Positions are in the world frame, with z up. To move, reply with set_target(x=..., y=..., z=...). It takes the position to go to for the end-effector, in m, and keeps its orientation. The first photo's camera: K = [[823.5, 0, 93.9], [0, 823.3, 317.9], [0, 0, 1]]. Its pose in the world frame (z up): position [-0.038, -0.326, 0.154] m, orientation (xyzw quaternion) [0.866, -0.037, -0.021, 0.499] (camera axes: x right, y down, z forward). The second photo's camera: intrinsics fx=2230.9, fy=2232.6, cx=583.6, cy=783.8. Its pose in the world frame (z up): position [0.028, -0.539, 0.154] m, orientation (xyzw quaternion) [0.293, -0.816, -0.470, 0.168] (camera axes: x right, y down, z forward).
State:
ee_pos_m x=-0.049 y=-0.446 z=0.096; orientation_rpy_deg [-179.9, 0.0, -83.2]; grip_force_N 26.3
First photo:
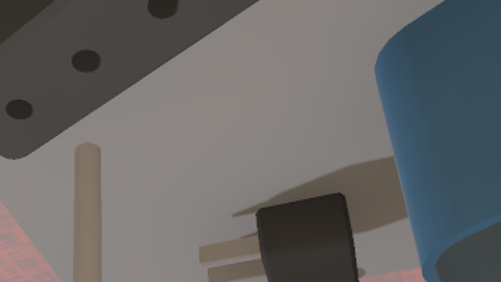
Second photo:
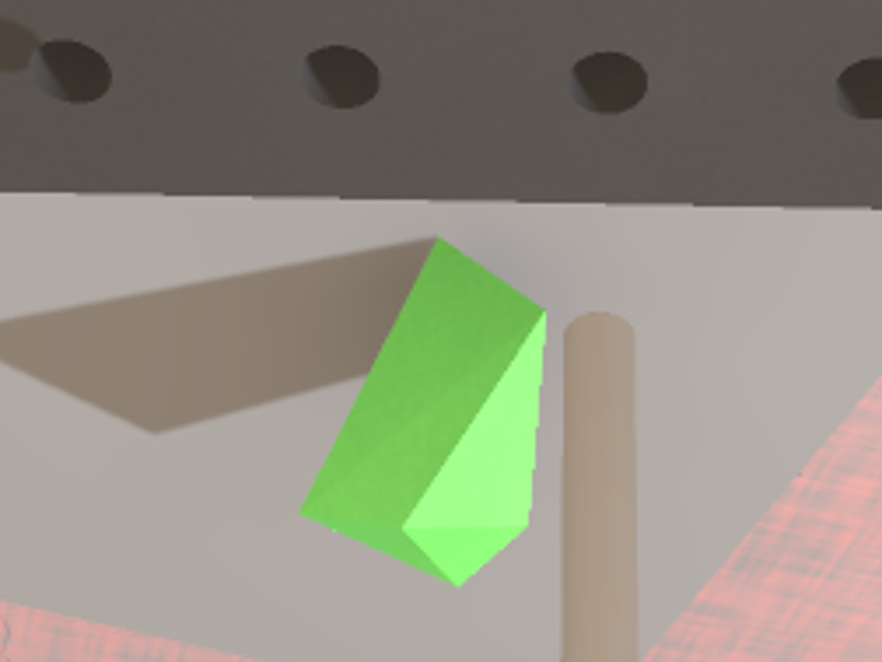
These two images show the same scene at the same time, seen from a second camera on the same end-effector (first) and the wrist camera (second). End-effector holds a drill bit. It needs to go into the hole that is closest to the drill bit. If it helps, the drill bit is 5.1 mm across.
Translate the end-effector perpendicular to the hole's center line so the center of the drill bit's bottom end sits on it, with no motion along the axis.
set_target(x=-0.049, y=-0.447, z=0.096)
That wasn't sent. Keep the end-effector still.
set_target(x=-0.049, y=-0.446, z=0.096)
